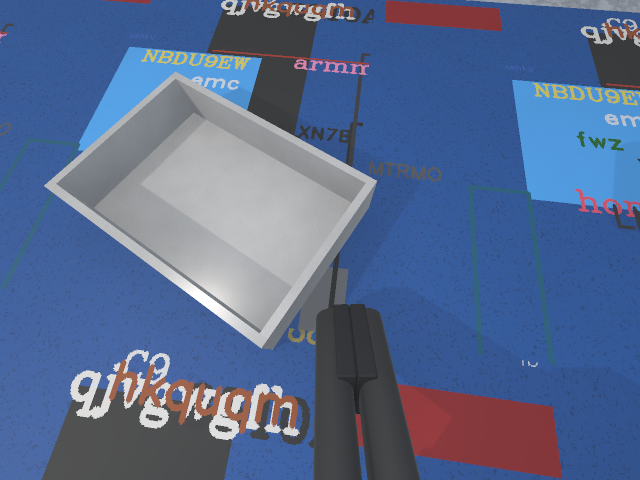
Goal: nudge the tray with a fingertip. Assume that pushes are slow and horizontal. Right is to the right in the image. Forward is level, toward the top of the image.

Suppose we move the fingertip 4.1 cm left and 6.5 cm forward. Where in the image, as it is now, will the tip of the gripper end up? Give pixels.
[266, 194]

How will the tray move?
It slides, and turns counterclockwise by about 10° (seen from above).

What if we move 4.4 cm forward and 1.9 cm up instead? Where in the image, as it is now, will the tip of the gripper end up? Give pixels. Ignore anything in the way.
[348, 214]

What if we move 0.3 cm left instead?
[340, 322]

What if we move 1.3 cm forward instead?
[347, 292]
